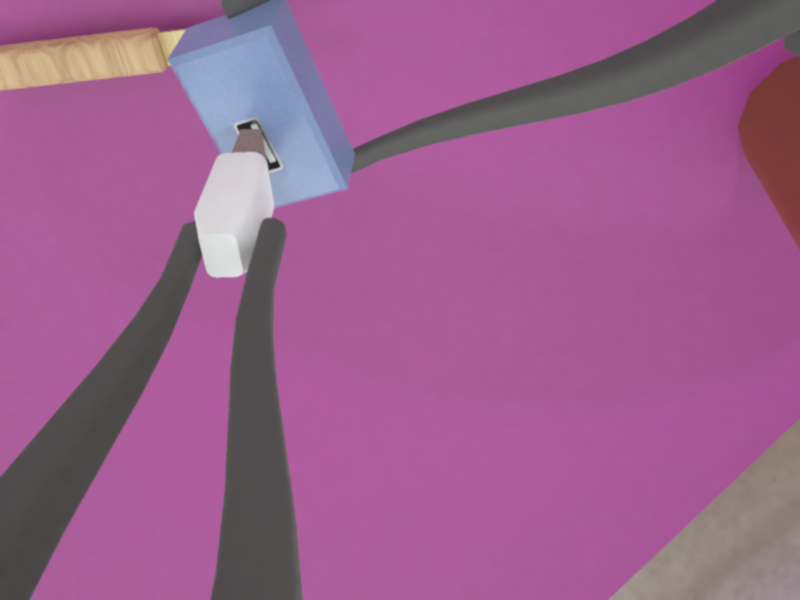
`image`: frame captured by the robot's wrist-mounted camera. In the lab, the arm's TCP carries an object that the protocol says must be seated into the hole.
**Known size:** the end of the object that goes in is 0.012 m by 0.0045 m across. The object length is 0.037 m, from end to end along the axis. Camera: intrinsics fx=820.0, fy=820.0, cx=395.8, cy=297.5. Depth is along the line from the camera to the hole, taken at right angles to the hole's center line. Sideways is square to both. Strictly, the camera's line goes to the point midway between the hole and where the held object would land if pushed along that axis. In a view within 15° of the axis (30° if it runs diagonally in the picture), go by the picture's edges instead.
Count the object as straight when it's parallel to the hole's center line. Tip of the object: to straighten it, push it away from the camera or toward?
Toward
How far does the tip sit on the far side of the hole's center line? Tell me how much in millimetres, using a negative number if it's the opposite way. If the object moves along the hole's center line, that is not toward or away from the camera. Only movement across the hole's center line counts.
+0.1
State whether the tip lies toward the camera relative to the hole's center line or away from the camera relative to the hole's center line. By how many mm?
away, 0.1 mm
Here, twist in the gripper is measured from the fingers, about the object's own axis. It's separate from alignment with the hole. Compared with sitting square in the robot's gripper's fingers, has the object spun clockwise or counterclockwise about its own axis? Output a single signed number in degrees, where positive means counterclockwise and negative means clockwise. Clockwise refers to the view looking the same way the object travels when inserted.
0
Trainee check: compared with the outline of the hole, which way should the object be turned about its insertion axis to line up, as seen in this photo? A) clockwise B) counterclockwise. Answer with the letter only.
B
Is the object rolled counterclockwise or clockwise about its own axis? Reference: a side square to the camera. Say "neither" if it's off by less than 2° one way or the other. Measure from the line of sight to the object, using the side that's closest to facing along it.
counterclockwise
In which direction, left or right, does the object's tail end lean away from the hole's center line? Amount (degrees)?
right, 1°
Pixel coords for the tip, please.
[255, 154]
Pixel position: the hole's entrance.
[258, 146]
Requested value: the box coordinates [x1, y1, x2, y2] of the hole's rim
[235, 118, 281, 172]
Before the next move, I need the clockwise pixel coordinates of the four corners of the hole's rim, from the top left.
[235, 125], [256, 118], [281, 167], [261, 172]
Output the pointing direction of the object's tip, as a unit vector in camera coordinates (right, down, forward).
[0.03, -0.62, 0.79]
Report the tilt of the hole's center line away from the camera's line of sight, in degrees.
34°
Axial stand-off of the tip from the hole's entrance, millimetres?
3.1 mm
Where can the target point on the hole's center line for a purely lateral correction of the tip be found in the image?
[256, 154]
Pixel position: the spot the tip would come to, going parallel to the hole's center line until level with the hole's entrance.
[258, 146]
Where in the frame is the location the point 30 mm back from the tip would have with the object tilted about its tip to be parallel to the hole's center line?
[223, 242]
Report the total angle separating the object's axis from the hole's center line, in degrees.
5°
